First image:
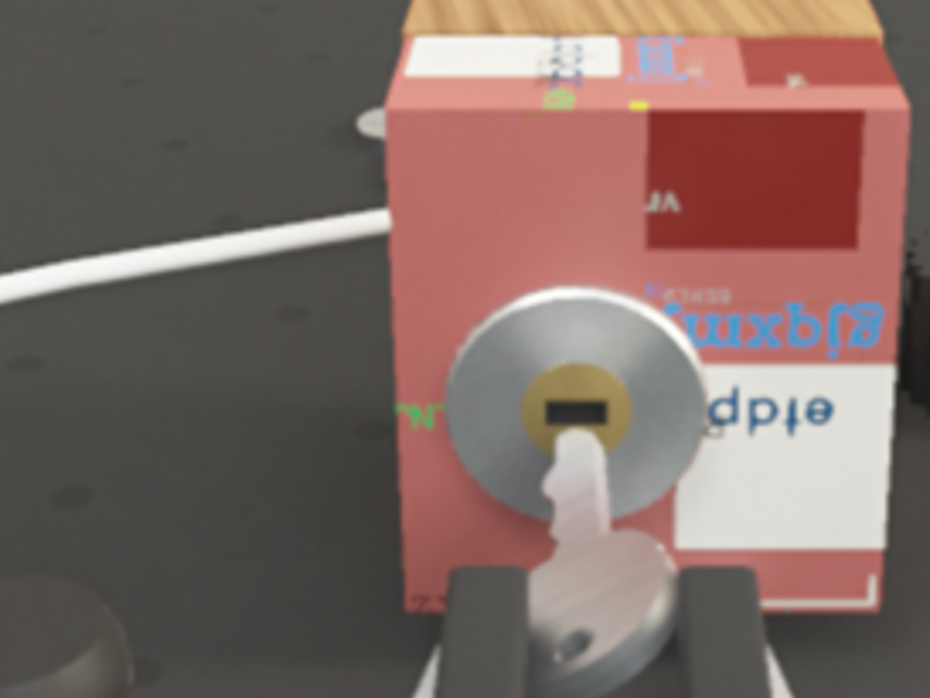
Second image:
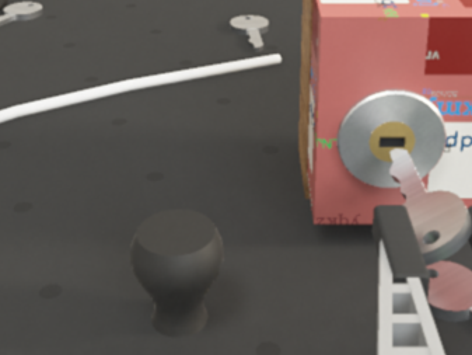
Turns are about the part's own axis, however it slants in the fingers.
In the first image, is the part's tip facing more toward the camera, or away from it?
Away

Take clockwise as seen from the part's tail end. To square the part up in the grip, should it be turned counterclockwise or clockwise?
Clockwise

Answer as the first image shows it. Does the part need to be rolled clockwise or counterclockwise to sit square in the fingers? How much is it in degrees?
30 deg clockwise

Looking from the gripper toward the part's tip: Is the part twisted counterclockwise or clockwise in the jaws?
Counterclockwise
